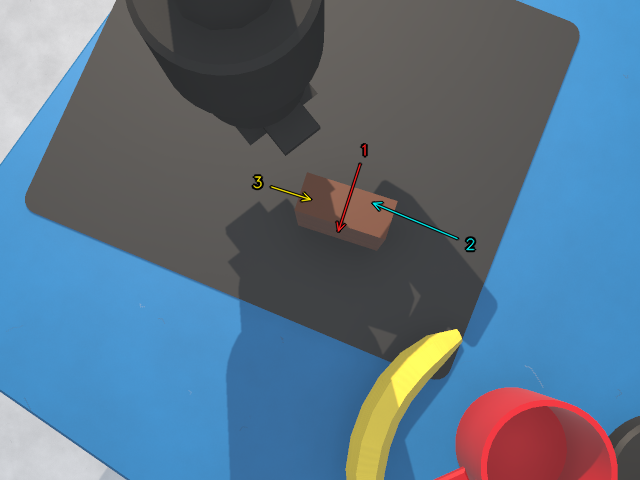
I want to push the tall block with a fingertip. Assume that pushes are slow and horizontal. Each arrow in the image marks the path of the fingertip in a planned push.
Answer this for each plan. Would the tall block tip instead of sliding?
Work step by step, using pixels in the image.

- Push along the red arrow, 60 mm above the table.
Center of mass: (344, 214)
Path: (360, 164) to (338, 230)
The push is 60 mm up, and the edge of the base is 12 mm past the center of mass.
Tipping takes table friction over about 0.2, and most tables have more.
Answer: Yes
